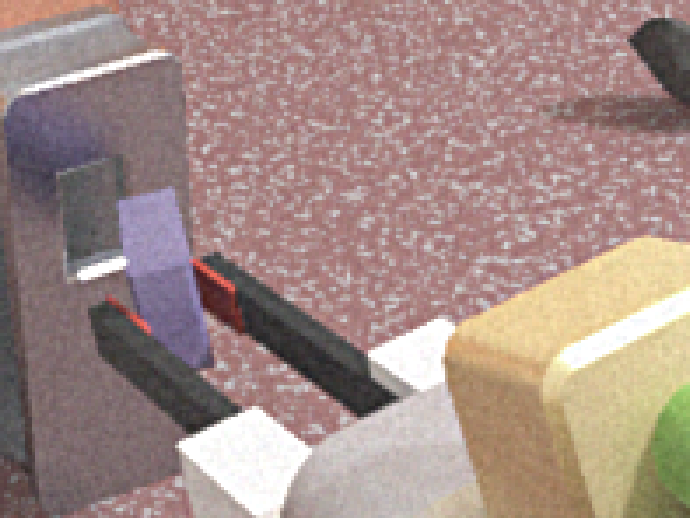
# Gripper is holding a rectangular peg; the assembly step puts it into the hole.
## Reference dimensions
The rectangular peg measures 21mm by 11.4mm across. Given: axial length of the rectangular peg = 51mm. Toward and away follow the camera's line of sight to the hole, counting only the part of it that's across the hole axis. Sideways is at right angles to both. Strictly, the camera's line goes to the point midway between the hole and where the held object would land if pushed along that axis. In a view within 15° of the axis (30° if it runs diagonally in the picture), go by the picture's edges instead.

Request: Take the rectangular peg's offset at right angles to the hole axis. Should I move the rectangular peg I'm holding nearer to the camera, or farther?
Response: I should move it nearer.
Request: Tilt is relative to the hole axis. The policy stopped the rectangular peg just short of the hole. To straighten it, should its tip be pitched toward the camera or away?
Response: Its tip should be pitched toward the camera.
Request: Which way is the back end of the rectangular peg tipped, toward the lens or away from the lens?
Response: Toward the lens
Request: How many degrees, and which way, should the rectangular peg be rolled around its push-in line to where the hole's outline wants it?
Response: 6° clockwise.
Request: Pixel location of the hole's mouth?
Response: x=97, y=218
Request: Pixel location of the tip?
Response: x=157, y=241
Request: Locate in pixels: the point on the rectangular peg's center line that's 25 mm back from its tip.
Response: x=163, y=277
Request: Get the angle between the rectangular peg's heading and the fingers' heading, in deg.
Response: 26°
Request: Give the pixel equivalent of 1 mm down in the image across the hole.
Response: 4.9
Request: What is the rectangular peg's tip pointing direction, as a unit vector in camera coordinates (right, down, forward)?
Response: [-0.01, -0.19, 0.98]
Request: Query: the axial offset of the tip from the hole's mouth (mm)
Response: 13.8 mm
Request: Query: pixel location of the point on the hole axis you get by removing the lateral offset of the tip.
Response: x=127, y=247
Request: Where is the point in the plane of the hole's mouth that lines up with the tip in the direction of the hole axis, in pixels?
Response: x=125, y=213
